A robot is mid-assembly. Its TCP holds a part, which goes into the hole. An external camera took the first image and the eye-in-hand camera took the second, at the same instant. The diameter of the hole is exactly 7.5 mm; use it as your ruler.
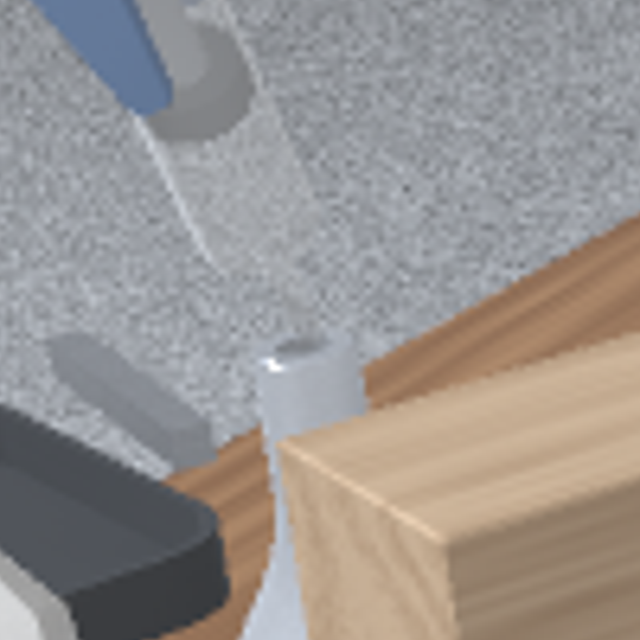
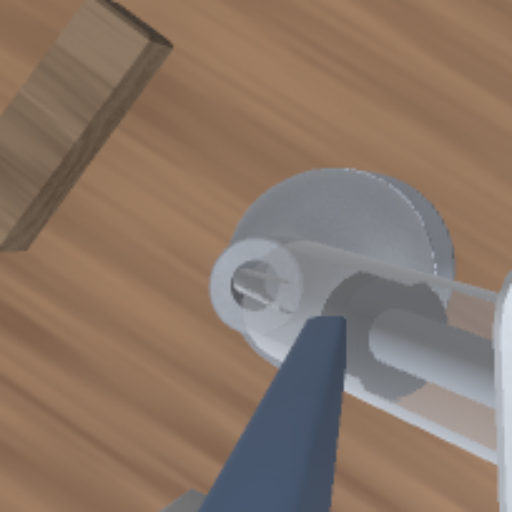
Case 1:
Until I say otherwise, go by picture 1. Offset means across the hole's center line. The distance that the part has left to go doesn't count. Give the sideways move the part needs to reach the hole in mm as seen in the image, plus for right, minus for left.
-1.0 mm
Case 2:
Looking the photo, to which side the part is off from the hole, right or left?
Right
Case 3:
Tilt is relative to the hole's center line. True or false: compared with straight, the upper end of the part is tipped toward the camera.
True
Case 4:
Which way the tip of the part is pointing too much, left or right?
It points too much to the right.
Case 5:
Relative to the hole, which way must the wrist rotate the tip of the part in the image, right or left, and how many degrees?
Left, 11 degrees
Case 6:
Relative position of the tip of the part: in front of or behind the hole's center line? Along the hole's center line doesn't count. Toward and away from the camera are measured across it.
Behind
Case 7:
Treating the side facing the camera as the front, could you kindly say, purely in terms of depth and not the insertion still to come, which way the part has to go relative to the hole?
Toward the front
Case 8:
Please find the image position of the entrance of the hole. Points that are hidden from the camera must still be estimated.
x=304, y=345
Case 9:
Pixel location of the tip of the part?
x=309, y=334
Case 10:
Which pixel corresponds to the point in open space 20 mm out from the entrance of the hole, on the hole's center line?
x=281, y=203
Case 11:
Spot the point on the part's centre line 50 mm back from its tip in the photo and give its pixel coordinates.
x=196, y=93
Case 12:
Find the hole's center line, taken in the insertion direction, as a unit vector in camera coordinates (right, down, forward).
[0.11, 0.92, 0.37]
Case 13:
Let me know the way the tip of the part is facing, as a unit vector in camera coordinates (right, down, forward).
[0.19, 0.55, 0.81]
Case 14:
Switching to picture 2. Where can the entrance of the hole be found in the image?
x=254, y=285
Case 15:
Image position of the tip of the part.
x=244, y=280
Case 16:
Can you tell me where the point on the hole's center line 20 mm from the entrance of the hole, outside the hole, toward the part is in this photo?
x=218, y=291
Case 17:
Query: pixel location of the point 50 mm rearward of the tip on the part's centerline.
x=376, y=330
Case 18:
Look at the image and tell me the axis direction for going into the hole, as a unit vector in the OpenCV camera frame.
[0.11, 0.17, 0.98]
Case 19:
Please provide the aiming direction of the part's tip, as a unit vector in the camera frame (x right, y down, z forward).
[-0.46, 0.07, 0.89]
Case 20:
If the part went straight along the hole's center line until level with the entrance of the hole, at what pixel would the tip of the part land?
x=246, y=279
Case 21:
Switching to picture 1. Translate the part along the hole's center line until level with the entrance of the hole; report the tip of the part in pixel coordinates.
x=311, y=341
